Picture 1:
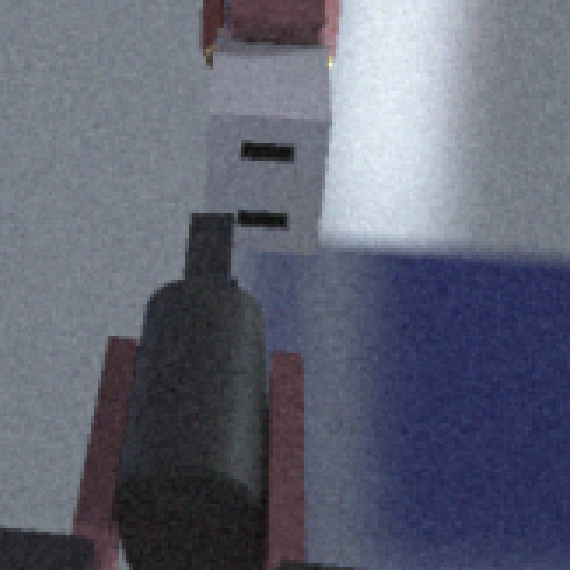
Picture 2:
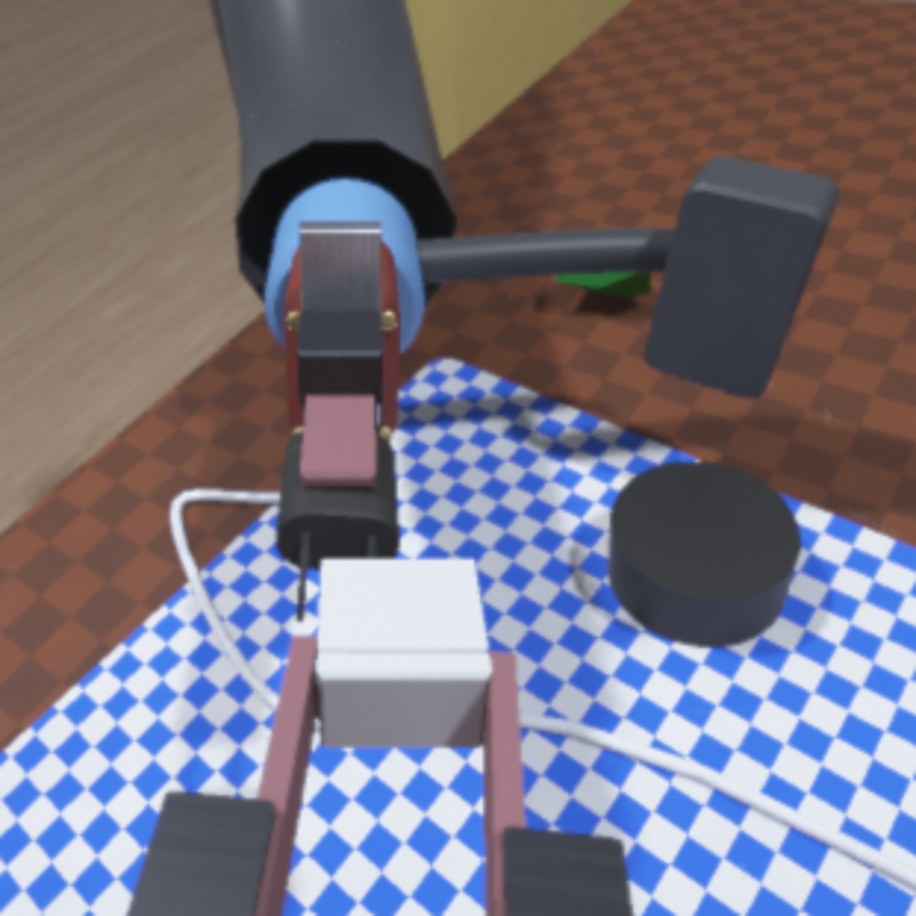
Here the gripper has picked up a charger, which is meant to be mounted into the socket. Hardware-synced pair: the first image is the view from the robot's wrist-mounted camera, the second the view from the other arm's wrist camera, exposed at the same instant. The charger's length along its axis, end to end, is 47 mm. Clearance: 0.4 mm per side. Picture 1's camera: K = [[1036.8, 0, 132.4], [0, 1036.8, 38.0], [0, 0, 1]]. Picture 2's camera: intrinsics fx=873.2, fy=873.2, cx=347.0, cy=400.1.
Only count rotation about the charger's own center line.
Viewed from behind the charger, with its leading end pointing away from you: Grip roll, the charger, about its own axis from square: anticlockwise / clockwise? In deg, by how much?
5° anticlockwise
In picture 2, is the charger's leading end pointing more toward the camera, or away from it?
toward
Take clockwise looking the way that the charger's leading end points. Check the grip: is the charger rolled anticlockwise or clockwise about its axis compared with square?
anticlockwise
